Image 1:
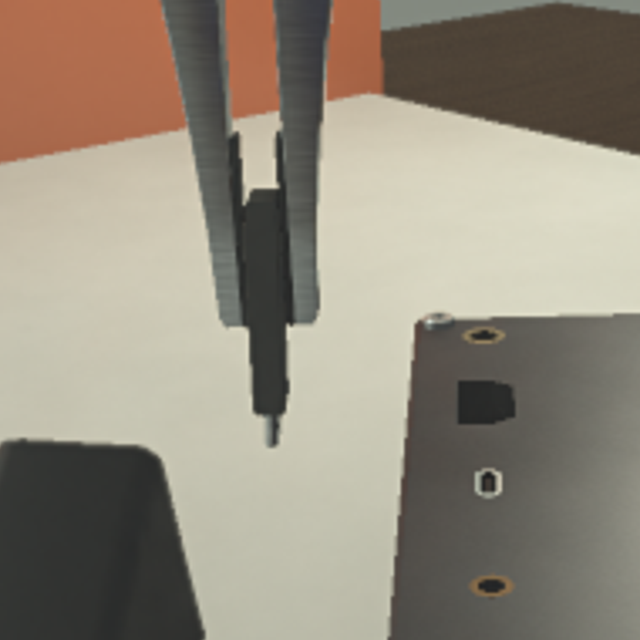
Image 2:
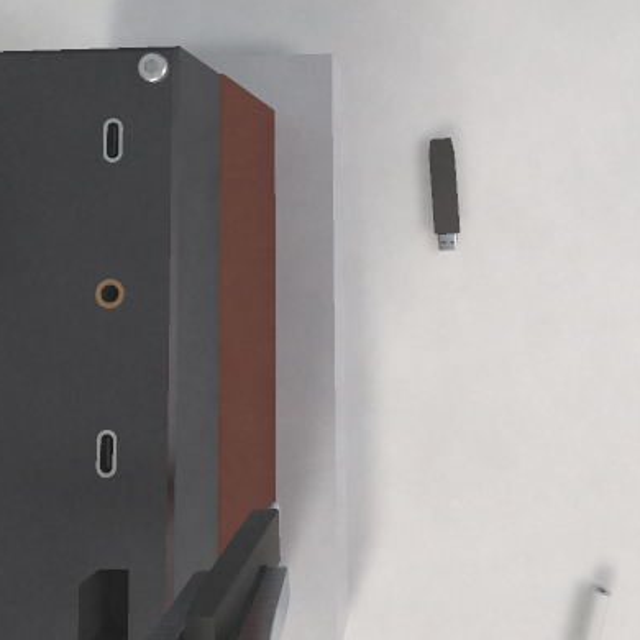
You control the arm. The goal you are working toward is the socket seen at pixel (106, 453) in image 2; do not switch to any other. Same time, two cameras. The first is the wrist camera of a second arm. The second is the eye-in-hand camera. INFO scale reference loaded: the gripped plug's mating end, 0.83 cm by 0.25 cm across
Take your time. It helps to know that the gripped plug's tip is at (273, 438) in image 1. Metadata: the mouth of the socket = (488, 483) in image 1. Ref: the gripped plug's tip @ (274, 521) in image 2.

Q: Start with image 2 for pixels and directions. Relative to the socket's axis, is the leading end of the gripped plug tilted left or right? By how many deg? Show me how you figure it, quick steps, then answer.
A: Leading end at (274, 521)
30 mm back along its center line: (232, 591)
If it were straight, that would be at (236, 594)
The difference has a component of 3.5 px left
At about 5.65 px/mm, that's 3.5 / 5.65 = 0.6 mm
Its tail end leans asin(0.6 / 30) = 1° that way, so its leading end points right
So: Right, 1°
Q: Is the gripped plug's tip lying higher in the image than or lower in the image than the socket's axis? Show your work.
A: Leading end at (274, 521), socket at (106, 453)
Gap along the axis ≈ 2.6 mm
Pushed straight in, it lands at (277, 516)
Its miss has a component of 60.2 px toward the bottom of the picture
Scale that way ≈ 4.64 px/mm
Offset = 60.2 / 4.64 = 13.0 mm
So: Lower
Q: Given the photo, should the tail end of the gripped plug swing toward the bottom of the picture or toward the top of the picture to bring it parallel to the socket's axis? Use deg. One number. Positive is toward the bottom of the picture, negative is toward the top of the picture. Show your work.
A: Leading end at (274, 521)
30 mm back along its center line: (232, 591)
If it were straight, that would be at (236, 594)
The difference has a component of 3.3 px toward the top of the picture
At about 6.01 px/mm, that's 3.3 / 6.01 = 0.5 mm
Its tail end leans asin(0.5 / 30) = 1° that way, so its leading end points toward the bottom of the picture
So: 1
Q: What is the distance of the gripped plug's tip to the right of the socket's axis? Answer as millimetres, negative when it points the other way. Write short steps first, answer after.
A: Leading end at (274, 521), socket at (106, 453)
Gap along the axis ≈ 2.6 mm
Pushed straight in, it lands at (277, 516)
Its miss has a component of 172.2 px right
Scale that way ≈ 4.41 px/mm
Offset = 172.2 / 4.41 = 39.0 mm
So: 39.0
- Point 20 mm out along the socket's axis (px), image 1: (485, 378)
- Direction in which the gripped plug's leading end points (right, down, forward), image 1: [-0.01, 0.99, 0.16]
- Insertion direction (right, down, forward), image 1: [0.01, 0.99, 0.15]
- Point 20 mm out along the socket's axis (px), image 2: (59, 487)
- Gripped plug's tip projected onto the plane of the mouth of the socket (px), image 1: (274, 451)
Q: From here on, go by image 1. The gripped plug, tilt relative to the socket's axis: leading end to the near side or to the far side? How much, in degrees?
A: Far side, 1°
